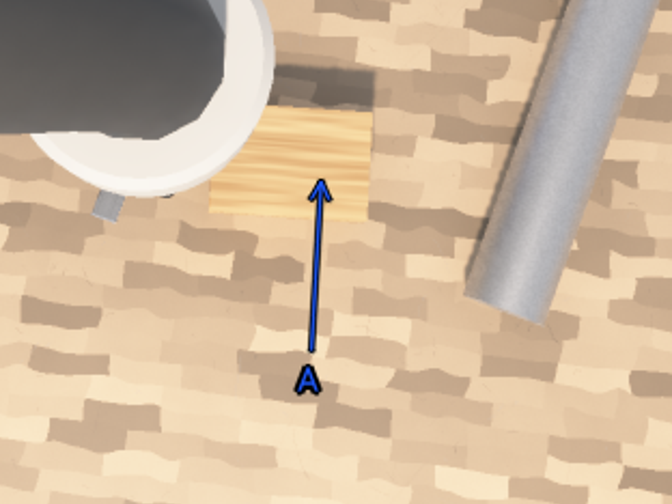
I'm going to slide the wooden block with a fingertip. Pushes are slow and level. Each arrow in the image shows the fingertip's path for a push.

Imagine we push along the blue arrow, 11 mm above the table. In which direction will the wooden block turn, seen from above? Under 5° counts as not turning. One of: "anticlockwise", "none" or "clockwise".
anticlockwise
